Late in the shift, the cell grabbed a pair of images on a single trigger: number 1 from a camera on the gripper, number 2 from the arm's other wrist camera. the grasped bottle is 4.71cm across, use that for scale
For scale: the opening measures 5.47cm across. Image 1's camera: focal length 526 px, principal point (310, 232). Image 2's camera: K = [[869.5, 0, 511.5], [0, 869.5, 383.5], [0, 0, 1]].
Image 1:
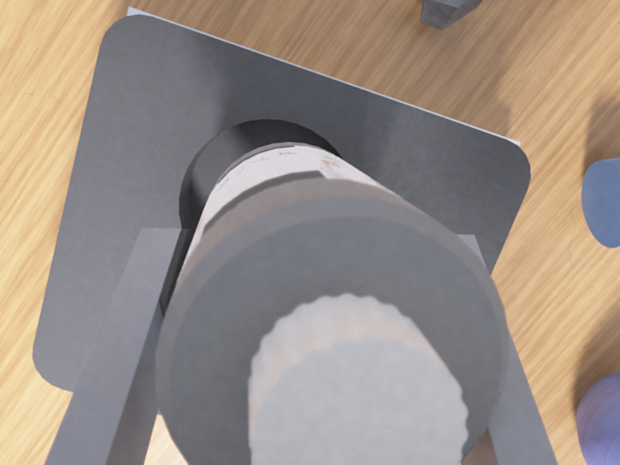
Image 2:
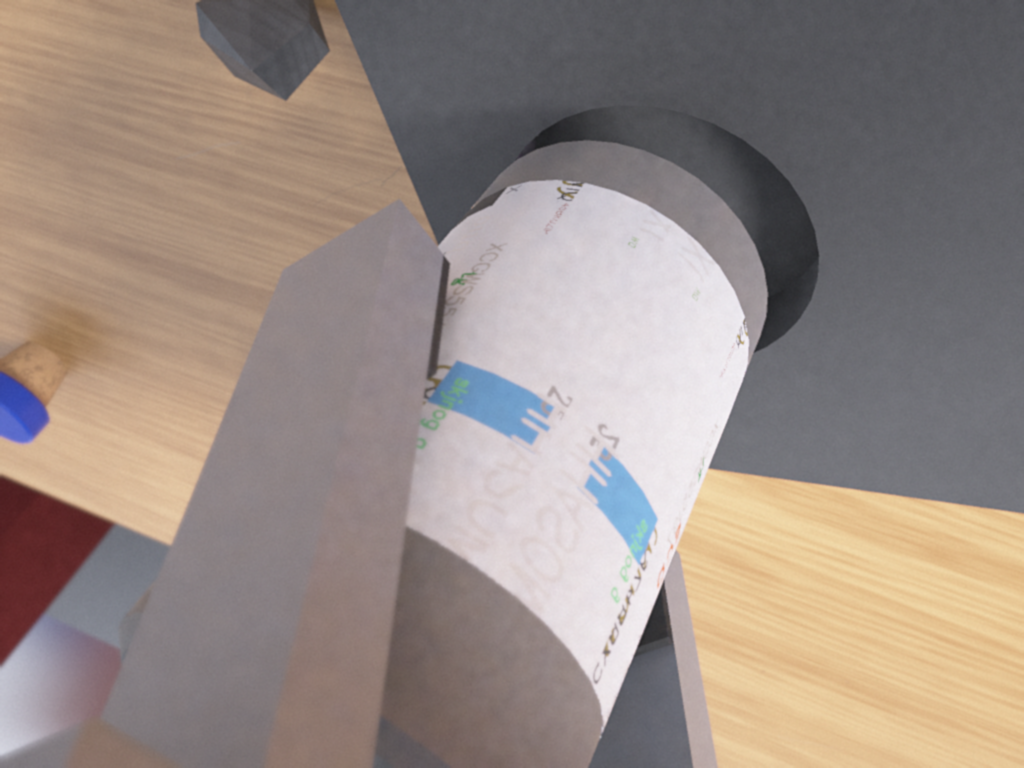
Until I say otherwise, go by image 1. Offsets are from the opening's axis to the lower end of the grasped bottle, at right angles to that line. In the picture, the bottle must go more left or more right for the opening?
More left
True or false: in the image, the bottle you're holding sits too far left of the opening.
False
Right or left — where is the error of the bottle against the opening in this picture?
Right
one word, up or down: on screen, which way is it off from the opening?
down
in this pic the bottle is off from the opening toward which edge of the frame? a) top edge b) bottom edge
b
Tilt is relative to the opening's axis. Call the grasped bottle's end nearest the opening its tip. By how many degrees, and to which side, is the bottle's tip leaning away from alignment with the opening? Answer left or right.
5 degrees, left
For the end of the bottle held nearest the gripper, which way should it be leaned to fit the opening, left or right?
left
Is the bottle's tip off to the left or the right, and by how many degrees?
The left, 5°
